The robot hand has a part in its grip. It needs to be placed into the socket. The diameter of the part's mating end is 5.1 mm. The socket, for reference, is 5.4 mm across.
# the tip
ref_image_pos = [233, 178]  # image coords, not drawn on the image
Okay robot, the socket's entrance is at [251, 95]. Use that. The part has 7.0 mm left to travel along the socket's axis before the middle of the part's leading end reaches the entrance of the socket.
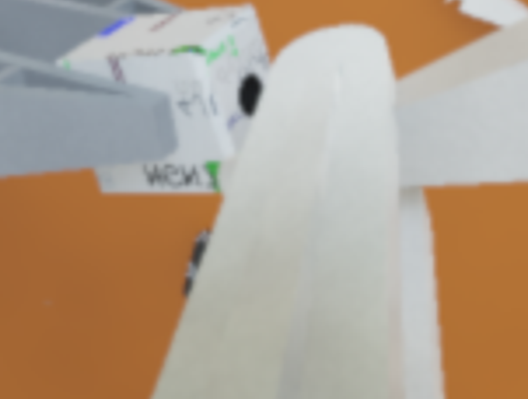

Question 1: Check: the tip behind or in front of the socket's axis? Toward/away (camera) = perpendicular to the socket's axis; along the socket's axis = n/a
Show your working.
Tip at [233, 178], socket at [251, 95]
Gap along the axis ≈ 7.0 mm
Pushed straight in, it lands at [185, 178]
Its miss has a component of 63.2 px toward the viewer
Scale that way ≈ 5.24 px/mm
Offset = 63.2 / 5.24 = 12.1 mm
So: in front
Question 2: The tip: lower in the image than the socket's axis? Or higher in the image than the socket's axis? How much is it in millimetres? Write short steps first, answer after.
Tip at [233, 178], socket at [251, 95]
Gap along the axis ≈ 7.0 mm
Pushed straight in, it lands at [185, 178]
Its miss has a component of 81.6 px toward the bottom of the picture
Scale that way ≈ 8.49 px/mm
Offset = 81.6 / 8.49 = 9.6 mm
So: 9.6 mm lower
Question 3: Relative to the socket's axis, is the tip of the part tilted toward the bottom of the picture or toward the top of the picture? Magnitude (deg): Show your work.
Tip at [233, 178]
30 mm back along its center line: [448, 117]
If it were straight, that would be at [478, 179]
The difference has a component of 63.2 px toward the top of the picture
At about 10.76 px/mm, that's 63.2 / 10.76 = 5.9 mm
Its back end leans asin(5.9 / 30) = 11° that way, so its tip points toward the bottom of the picture
So: 11 degrees down
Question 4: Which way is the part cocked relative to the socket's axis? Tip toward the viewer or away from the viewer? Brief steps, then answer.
If it were straight, the part would be seen about 52° from end-on
It's seen about 44° from end-on
Its back end leans 52 - 44 = 8° toward the viewer, so its tip points away from the viewer
So: away
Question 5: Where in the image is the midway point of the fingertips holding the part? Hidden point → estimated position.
[357, 115]
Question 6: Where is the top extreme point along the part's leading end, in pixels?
[231, 155]
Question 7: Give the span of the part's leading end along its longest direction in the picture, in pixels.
47
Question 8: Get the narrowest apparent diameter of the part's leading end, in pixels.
33
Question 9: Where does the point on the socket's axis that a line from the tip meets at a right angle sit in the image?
[296, 93]
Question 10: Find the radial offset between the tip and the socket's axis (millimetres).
15.4
